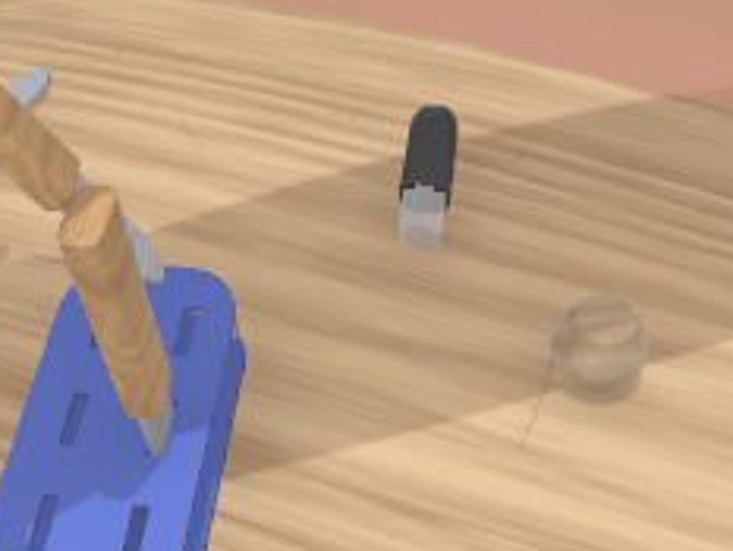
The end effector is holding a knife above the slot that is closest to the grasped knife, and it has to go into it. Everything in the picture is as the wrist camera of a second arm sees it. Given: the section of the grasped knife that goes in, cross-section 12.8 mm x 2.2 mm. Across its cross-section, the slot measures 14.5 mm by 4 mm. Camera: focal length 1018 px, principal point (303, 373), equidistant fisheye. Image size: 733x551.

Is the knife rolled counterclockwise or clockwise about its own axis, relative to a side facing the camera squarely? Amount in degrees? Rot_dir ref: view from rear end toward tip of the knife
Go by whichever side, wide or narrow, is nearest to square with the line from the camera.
Clockwise, 33.9°

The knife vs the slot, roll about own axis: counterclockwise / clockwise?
Counterclockwise

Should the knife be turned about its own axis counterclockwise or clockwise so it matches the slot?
Clockwise

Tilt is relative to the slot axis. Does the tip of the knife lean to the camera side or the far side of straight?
It leans to the camera side, by 11.8°.

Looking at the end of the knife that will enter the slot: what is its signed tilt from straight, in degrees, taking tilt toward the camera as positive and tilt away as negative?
11.8°

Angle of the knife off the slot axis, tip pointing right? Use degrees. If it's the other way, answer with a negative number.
26.0

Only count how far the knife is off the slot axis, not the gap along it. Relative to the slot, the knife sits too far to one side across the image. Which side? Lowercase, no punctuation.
left

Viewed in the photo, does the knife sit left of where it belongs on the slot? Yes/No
Yes

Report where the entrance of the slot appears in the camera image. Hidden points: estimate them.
(186, 330)

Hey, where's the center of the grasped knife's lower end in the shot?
(161, 276)

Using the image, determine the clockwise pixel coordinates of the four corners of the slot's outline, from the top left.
(184, 306), (200, 307), (187, 355), (171, 354)

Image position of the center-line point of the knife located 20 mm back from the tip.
(103, 223)

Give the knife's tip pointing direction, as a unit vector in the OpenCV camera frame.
[0.54, 0.52, 0.67]

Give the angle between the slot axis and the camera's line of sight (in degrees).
38.4°

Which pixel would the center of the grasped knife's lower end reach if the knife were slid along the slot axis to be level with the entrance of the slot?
(176, 329)

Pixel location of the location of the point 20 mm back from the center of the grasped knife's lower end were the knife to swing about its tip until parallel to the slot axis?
(143, 215)

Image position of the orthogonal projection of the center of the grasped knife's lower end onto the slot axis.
(171, 277)
